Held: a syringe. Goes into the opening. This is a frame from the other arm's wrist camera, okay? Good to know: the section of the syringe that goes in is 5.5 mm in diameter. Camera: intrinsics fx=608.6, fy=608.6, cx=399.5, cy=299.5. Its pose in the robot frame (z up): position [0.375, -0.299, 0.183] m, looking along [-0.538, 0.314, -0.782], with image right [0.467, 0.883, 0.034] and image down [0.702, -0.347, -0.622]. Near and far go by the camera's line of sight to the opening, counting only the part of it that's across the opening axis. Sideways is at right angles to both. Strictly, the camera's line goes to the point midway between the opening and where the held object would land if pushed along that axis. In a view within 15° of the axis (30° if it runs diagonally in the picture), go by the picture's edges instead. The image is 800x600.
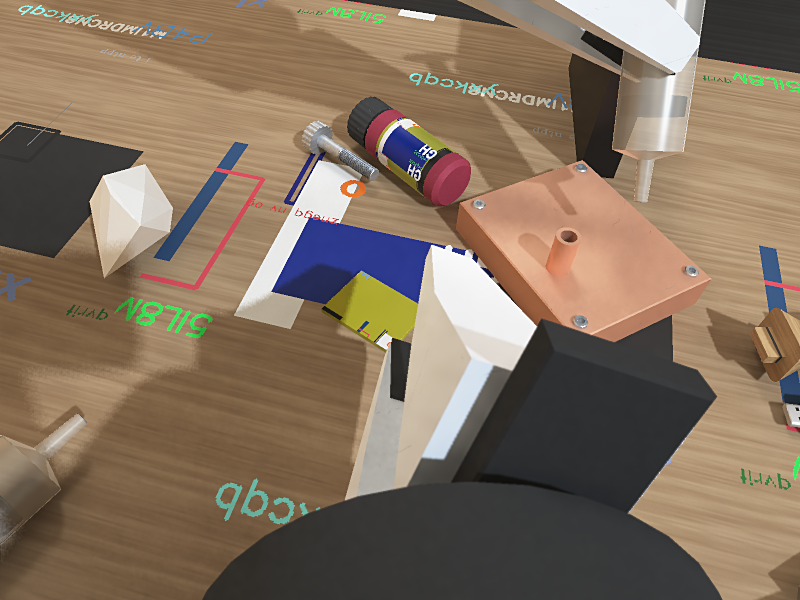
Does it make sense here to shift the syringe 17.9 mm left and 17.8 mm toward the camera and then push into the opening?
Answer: Not yet. Tilt the syringe's upper end 15 degrees right and 34 degrees toward the camera, pivoting on its tip. Then make that move, and push it straight in.

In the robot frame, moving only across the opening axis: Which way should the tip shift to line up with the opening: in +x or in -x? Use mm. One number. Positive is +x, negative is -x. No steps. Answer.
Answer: -4.1

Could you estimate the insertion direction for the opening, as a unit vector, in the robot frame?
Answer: [0.00, 0.00, -1.00]

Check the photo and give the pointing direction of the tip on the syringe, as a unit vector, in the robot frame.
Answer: [0.53, -0.28, -0.80]

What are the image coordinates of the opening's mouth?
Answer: (568, 236)

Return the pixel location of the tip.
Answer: (640, 201)

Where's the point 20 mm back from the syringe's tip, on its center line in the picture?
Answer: (648, 142)

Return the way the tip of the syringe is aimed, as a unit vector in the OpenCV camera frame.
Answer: [-0.03, 0.97, 0.25]

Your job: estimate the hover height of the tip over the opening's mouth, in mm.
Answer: 9.6 mm

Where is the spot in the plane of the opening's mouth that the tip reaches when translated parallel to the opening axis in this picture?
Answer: (631, 221)
